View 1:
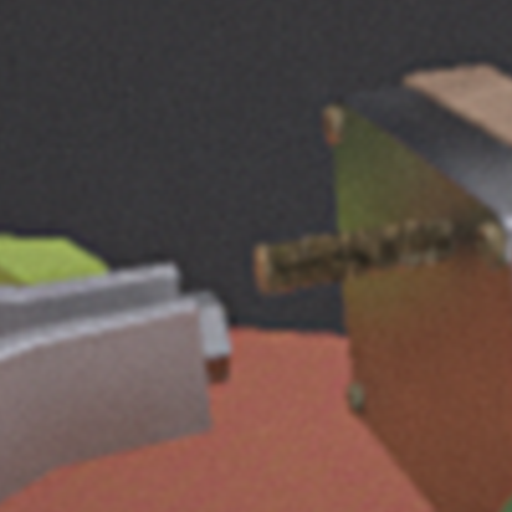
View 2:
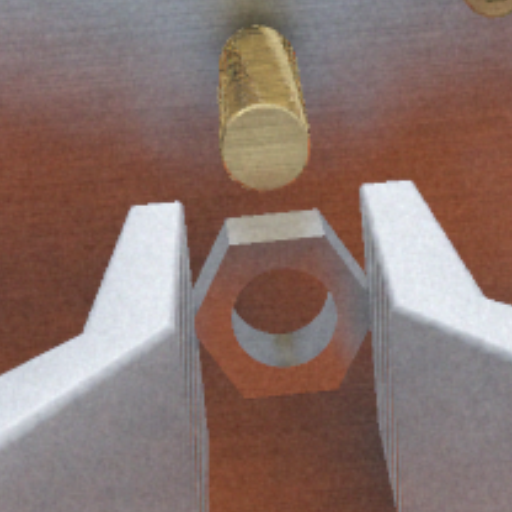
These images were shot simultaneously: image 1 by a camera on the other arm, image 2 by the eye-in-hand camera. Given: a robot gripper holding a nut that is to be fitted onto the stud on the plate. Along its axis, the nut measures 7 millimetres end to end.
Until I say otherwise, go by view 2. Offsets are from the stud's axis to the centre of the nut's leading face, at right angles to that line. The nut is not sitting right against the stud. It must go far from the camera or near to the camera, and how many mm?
Near to the camera, by 9.6 mm.
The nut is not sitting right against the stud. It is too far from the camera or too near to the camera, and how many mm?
Too far from the camera, by 9.6 mm.
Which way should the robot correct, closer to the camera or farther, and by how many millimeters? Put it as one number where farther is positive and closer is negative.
-9.6 mm
